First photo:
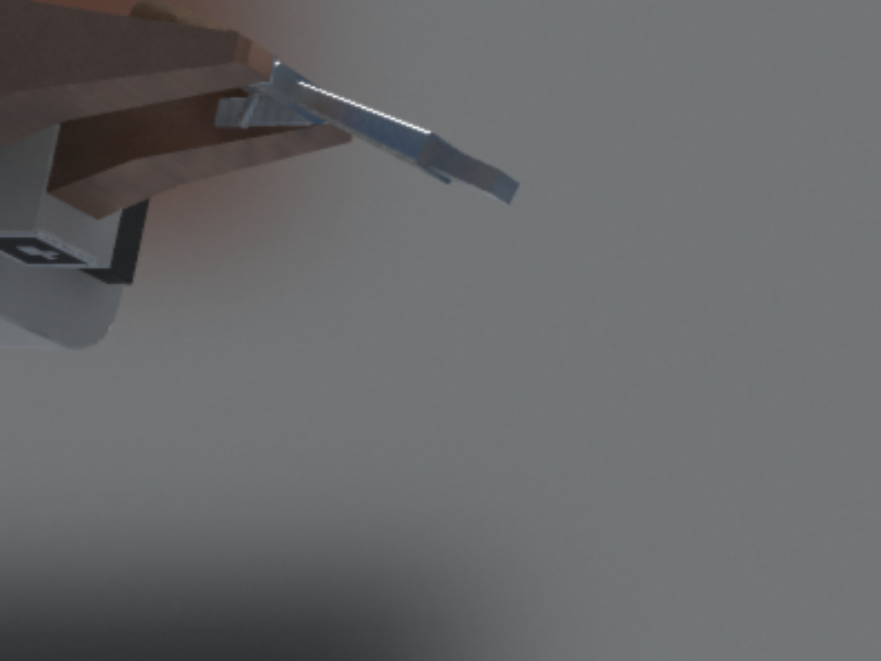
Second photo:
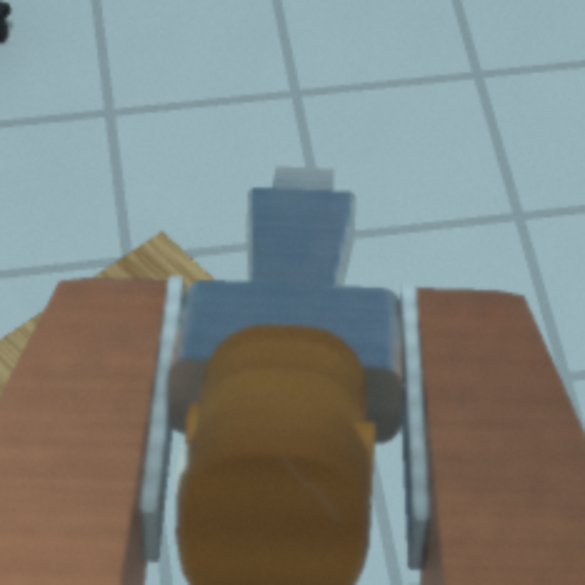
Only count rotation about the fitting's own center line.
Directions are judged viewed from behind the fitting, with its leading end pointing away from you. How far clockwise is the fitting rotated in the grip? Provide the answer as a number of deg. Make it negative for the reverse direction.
+1
